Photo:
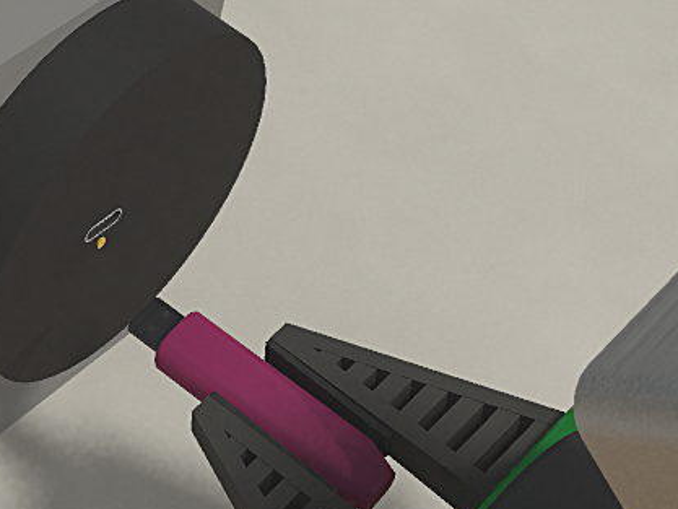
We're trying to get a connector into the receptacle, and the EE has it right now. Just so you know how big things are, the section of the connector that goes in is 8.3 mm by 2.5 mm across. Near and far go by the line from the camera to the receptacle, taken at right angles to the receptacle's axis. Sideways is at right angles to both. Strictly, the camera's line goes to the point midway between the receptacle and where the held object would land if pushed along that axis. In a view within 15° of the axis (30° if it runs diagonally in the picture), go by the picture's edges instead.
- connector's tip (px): (142, 313)
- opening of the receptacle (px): (103, 225)
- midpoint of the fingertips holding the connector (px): (239, 376)
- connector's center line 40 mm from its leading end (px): (337, 459)
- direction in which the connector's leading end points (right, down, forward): [-0.72, -0.49, 0.49]
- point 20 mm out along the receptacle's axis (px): (195, 294)
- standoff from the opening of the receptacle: 11.7 mm
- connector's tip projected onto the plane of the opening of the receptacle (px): (90, 273)

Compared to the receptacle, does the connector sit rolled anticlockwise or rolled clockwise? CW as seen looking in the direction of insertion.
anticlockwise

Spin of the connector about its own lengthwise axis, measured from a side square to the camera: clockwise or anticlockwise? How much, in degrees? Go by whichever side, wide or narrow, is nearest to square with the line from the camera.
clockwise, 26.3 degrees

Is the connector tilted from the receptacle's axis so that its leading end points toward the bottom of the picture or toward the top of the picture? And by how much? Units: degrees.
down, 1.0 degrees

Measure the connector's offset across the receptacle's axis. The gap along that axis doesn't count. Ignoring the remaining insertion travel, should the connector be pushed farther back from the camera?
No.
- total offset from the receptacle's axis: 11.5 mm
